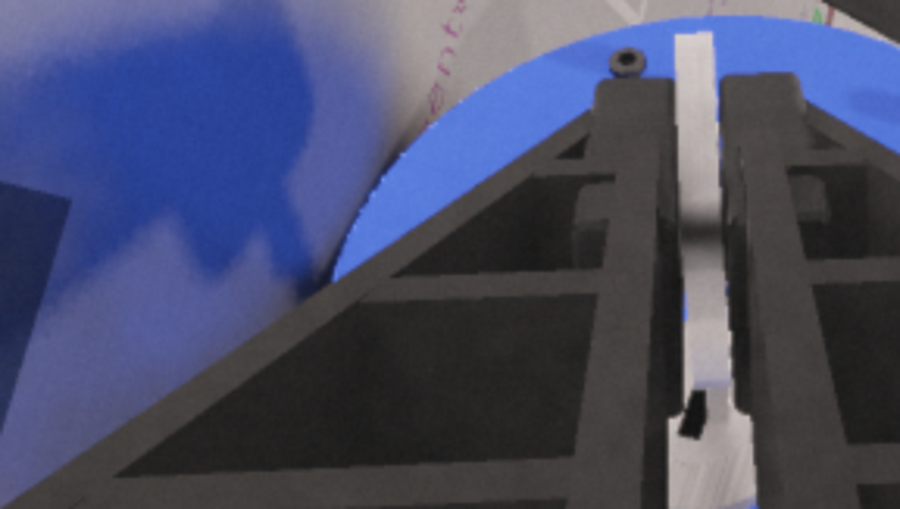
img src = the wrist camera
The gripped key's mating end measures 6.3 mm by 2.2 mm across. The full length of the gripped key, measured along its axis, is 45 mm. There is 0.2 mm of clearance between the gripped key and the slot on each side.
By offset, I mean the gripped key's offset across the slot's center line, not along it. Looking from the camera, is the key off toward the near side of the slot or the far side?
Near side
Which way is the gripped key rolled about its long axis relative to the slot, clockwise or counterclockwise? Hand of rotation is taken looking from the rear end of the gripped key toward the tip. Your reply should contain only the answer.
counterclockwise
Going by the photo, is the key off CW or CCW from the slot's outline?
It's off 18.2° CCW.
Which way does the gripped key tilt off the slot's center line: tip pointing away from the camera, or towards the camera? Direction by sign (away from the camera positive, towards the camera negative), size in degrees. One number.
0.2
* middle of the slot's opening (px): (697, 410)
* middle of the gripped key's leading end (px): (719, 414)
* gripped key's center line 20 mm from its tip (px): (710, 297)
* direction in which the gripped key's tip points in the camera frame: [0.03, 0.72, 0.70]
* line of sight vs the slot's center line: 32.4°
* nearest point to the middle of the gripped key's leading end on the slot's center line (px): (697, 409)
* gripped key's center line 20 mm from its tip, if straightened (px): (708, 297)
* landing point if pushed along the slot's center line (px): (719, 415)
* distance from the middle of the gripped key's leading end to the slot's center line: 2.3 mm
